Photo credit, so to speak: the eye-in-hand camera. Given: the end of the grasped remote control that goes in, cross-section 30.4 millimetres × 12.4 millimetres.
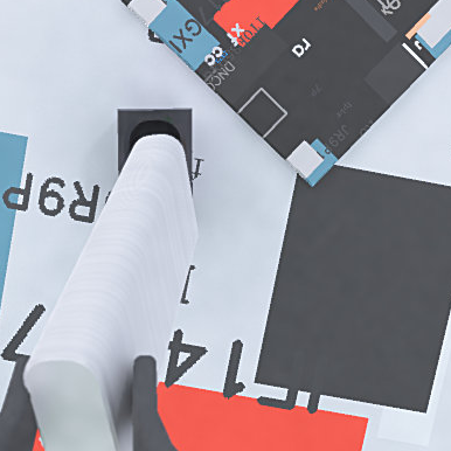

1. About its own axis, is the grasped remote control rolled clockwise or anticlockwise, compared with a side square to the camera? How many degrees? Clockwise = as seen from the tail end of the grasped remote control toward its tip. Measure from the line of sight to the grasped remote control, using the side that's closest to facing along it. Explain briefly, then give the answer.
Across its tip, its midline runs from (143, 195) to (189, 191)
Square to the camera, that would run from (144, 185) to (188, 201)
So it's rolled about 28° anticlockwise
Answer: 28° anticlockwise
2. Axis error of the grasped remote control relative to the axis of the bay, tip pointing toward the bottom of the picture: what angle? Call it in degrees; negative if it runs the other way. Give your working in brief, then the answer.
Tip at (166, 193)
50 mm back along its center line: (124, 307)
If it were straight, that would be at (170, 213)
The difference has a component of 97.1 px toward the bottom of the picture
At about 5.31 px/mm, that's 97.1 / 5.31 = 18.3 mm
Its tail end leans asin(18.3 / 50) = 21° that way, so its tip points toward the top of the picture
Answer: -21
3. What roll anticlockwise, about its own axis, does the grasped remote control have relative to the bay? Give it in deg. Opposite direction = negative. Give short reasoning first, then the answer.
Across its tip, its midline runs from (143, 195) to (189, 191)
Matched to the bay, that would run from (143, 192) to (189, 194)
So it's rolled about 8° anticlockwise
Answer: +8
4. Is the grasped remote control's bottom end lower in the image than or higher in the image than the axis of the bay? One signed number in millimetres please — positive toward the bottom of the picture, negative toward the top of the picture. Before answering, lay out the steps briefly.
Tip at (166, 193), bay at (155, 181)
Gap along the axis ≈ 14.5 mm
Pushed straight in, it lands at (165, 188)
Its miss has a component of 7.1 px toward the bottom of the picture
Scale that way ≈ 3.93 px/mm
Offset = 7.1 / 3.93 = 1.8 mm
Answer: +1.8
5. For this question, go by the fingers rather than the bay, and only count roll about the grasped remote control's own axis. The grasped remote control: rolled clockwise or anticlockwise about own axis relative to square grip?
Anticlockwise
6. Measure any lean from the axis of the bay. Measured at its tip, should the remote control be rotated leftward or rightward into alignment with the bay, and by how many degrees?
Leftward, 10°
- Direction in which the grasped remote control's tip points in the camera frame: [0.17, -0.49, 0.85]
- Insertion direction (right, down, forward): [-0.01, -0.14, 0.99]
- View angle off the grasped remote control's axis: 28°
